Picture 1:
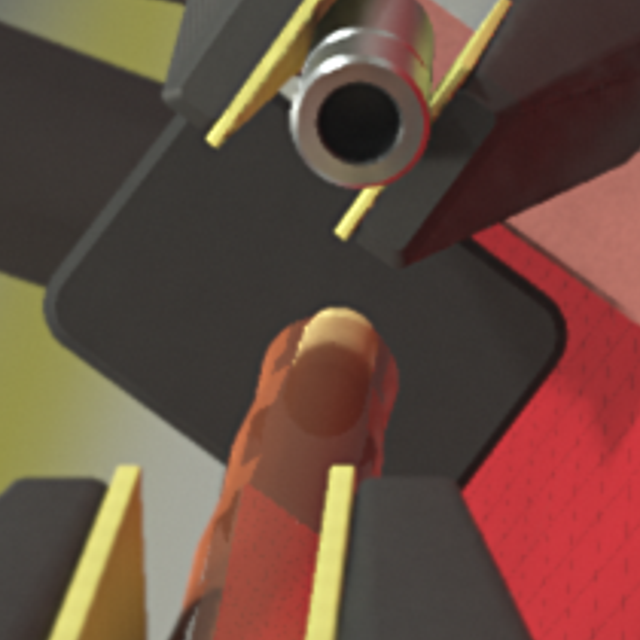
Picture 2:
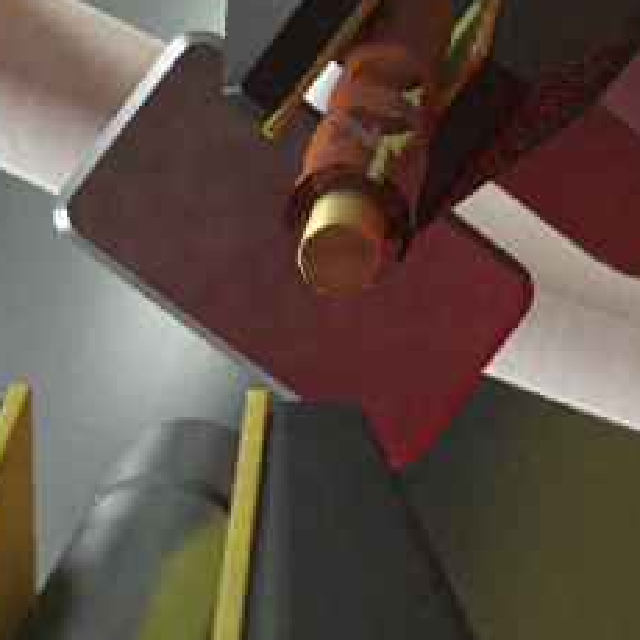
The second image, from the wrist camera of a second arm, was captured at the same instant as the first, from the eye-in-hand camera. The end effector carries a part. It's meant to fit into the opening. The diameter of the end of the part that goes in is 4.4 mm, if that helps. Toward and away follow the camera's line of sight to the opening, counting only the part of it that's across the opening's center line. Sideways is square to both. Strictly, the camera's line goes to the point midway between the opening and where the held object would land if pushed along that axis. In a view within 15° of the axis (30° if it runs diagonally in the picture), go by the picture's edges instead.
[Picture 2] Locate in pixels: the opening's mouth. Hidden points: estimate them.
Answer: [198, 497]
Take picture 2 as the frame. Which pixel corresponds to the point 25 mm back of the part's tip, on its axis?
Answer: [377, 127]
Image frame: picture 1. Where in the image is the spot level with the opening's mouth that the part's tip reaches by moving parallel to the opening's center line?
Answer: [351, 266]
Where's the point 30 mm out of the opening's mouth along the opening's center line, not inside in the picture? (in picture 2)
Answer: [295, 289]
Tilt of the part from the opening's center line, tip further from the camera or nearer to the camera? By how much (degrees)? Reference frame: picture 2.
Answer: 1° further
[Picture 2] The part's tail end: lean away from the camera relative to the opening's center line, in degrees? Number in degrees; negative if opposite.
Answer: -1
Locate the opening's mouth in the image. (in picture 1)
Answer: [360, 124]
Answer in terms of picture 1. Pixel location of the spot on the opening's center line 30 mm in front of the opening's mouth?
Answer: [332, 286]
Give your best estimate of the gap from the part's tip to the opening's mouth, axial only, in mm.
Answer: 13.5
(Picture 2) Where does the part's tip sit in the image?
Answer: [338, 259]
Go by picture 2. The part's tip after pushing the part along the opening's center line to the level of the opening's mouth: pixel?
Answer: [298, 351]
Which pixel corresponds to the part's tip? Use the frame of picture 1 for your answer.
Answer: [340, 342]
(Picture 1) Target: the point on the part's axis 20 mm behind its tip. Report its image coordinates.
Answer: [299, 490]
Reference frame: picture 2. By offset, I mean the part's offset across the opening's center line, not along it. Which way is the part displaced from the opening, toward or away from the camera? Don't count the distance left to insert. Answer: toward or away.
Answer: toward
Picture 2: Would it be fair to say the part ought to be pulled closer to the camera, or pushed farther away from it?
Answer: pushed
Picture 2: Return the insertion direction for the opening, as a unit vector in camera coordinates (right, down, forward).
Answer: [-0.13, 0.27, -0.95]
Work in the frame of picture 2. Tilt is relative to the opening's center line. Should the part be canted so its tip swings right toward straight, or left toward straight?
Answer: Left
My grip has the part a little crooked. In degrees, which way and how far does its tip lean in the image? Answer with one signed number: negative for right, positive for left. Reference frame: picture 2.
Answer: -3°
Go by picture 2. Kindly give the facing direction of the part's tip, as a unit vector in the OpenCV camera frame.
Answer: [-0.09, 0.29, -0.95]
